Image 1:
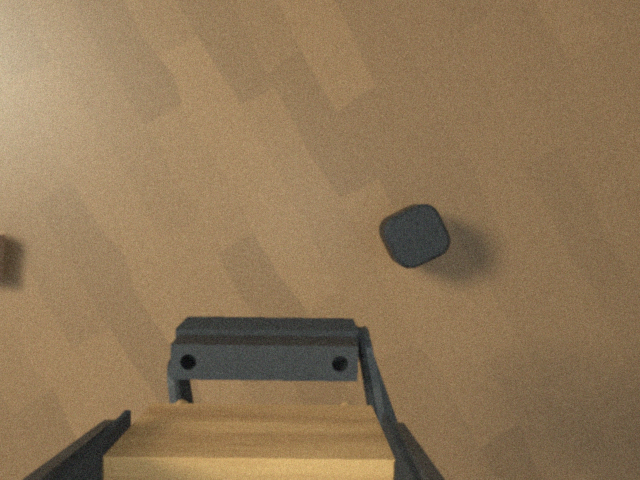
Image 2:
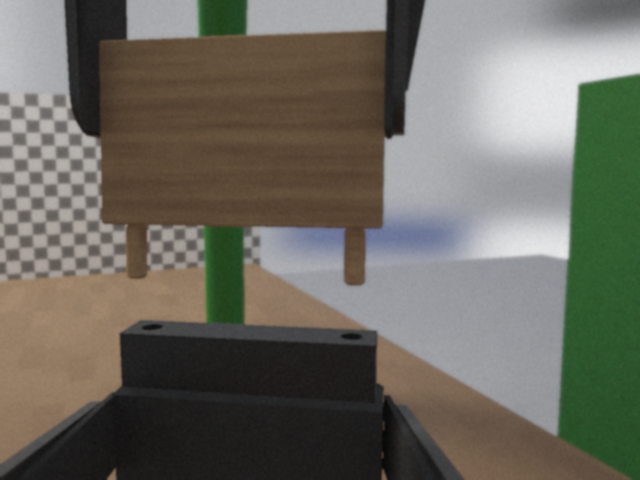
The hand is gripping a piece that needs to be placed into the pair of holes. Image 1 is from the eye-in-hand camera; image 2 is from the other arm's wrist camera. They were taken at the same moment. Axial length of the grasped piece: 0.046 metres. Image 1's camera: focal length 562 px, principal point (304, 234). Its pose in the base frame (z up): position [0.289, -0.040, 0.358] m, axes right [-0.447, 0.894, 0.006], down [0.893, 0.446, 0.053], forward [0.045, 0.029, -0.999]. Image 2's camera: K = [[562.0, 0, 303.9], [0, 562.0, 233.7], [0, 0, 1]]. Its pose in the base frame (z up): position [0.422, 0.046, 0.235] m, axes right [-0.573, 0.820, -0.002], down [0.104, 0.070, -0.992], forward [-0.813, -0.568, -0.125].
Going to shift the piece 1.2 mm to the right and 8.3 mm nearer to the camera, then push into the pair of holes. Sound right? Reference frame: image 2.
No. That move goes the wrong way. Tilt the piece's tail end 4 degrees nearer to the camera, pivoting on its leading end. Shift the piece 1.2 mm to the right and 8.3 mm further from the camera. Then guide it straight in.

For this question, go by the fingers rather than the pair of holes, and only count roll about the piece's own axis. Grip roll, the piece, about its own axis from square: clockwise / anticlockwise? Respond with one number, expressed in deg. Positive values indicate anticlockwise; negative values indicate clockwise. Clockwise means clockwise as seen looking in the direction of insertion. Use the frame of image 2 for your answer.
0

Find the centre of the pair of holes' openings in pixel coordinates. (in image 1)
(264, 363)

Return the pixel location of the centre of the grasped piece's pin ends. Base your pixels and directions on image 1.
(264, 407)

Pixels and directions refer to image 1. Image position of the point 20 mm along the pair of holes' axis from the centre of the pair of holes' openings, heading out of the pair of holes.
(259, 385)

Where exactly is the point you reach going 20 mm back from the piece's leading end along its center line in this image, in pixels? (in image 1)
(259, 433)

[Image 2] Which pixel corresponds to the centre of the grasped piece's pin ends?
(242, 281)

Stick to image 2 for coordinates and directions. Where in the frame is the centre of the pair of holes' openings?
(249, 331)

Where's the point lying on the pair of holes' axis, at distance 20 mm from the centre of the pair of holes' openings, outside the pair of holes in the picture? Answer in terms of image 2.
(247, 237)

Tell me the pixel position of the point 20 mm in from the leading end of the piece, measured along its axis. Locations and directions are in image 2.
(242, 177)

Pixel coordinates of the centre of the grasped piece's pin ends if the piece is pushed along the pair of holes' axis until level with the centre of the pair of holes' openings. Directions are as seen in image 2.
(243, 344)

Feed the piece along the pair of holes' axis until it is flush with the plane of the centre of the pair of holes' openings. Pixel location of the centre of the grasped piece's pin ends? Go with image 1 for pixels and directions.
(267, 391)
